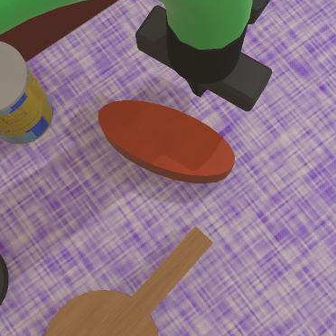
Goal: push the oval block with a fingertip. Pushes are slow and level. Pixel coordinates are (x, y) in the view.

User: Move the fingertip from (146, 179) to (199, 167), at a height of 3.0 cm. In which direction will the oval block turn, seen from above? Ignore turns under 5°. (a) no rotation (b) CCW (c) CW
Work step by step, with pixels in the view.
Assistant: In the view, it goes mostly right.
The center of mass is at (166, 142).
The push's line passes below the center of mass.
Pushing right, below the center of mass, turns it counterclockwise.
Answer: b
